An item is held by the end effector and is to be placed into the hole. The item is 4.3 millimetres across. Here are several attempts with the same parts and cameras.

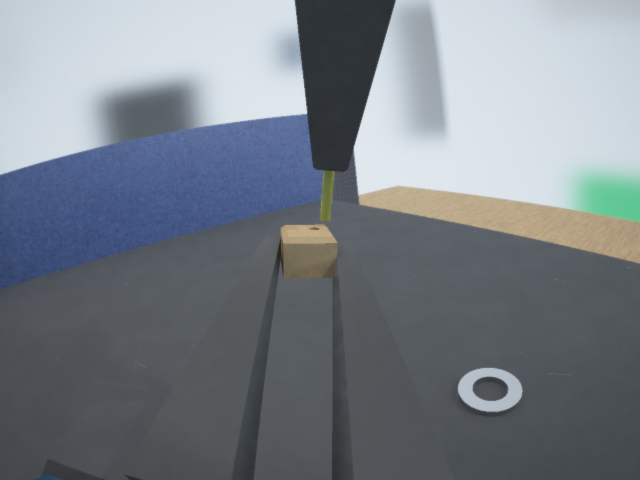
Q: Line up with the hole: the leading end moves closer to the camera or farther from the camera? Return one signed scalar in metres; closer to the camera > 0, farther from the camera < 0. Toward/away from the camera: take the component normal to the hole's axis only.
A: 0.005
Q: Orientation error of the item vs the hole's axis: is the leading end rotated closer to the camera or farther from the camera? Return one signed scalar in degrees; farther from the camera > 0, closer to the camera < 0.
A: 20
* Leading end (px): (325, 219)
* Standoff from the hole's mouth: 0.003 m

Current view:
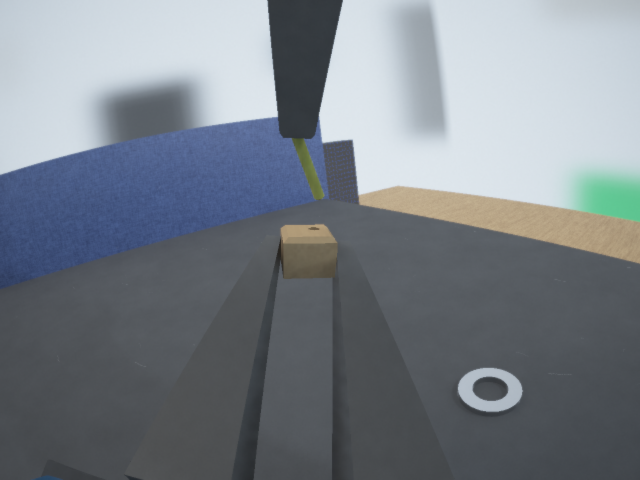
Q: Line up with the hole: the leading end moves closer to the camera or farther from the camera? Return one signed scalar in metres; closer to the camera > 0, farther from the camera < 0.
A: 0.001
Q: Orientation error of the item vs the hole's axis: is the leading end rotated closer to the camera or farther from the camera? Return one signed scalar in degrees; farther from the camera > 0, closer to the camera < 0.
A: 15
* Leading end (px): (319, 198)
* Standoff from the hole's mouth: 0.012 m

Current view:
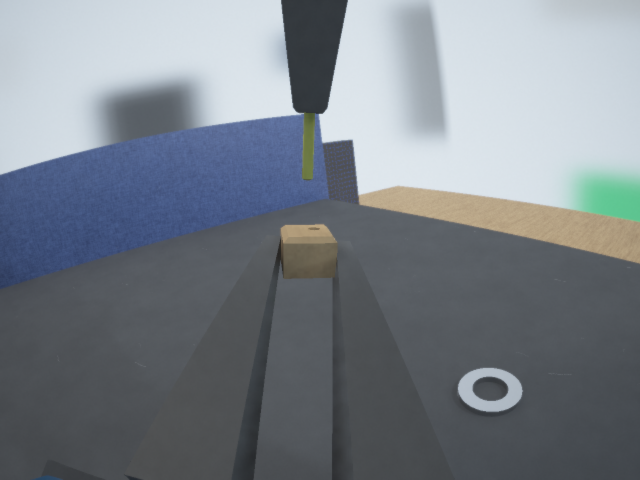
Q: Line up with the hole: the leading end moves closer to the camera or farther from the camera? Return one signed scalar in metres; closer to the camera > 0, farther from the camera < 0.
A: -0.001
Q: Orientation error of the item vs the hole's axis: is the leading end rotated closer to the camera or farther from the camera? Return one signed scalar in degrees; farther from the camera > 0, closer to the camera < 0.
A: 2
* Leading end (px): (307, 179)
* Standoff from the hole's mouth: 0.020 m

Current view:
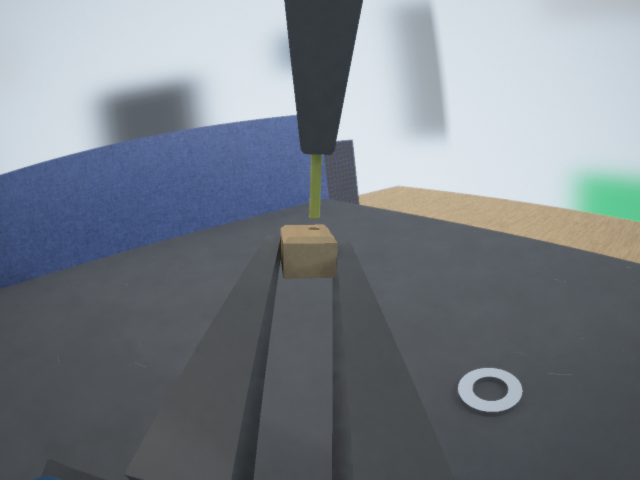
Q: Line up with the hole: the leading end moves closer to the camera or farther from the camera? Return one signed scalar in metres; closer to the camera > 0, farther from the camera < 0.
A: 0.000
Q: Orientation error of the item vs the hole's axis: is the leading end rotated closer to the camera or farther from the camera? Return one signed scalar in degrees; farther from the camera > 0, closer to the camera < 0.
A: 0
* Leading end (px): (314, 218)
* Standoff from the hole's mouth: 0.004 m

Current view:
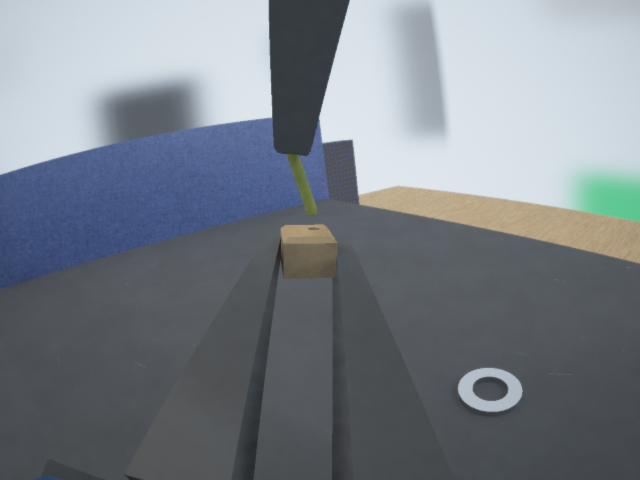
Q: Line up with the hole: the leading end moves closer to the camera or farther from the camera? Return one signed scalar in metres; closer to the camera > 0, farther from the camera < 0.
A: -0.001
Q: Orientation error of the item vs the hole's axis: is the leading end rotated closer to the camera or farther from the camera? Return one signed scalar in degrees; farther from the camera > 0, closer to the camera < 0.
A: 19
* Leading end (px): (312, 213)
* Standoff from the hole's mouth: 0.007 m

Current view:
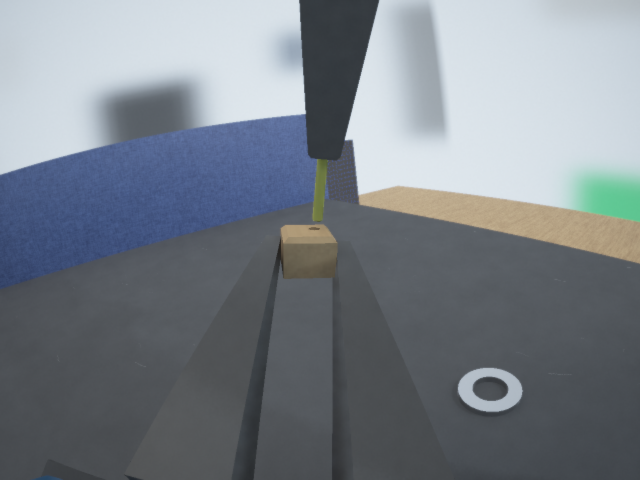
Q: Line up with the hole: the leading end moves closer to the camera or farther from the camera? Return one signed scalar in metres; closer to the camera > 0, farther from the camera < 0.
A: 0.004
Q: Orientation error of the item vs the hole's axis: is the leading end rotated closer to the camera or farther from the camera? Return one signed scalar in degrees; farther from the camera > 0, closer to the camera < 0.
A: 0
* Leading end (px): (317, 220)
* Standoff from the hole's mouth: 0.002 m

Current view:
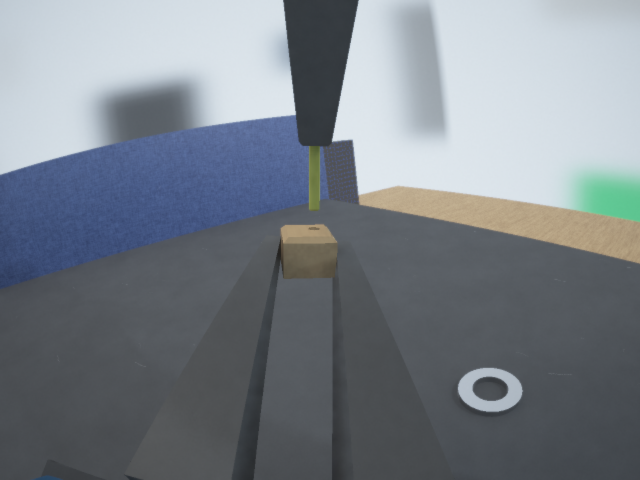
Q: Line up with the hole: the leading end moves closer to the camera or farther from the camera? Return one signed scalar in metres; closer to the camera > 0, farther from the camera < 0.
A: 0.000
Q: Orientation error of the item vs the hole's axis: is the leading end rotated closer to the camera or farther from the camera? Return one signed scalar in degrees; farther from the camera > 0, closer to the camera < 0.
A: -7
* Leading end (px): (314, 210)
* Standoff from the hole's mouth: 0.007 m

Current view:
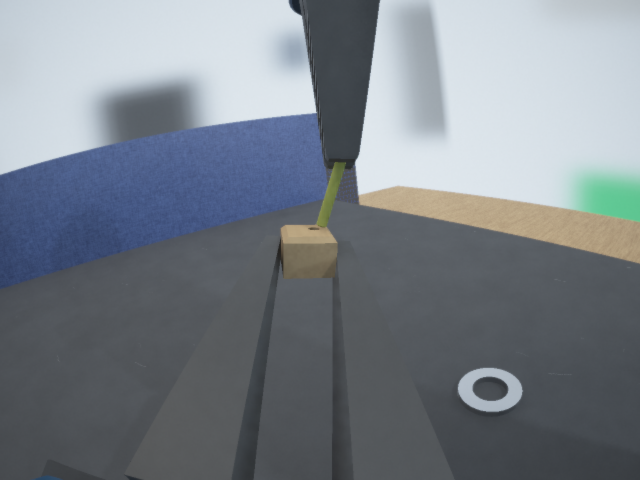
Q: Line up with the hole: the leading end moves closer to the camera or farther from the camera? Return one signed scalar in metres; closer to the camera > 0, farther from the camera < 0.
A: 0.000
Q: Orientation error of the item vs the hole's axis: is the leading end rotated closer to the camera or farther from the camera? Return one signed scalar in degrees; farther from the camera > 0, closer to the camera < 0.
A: -2
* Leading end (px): (321, 226)
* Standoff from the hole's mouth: 0.001 m
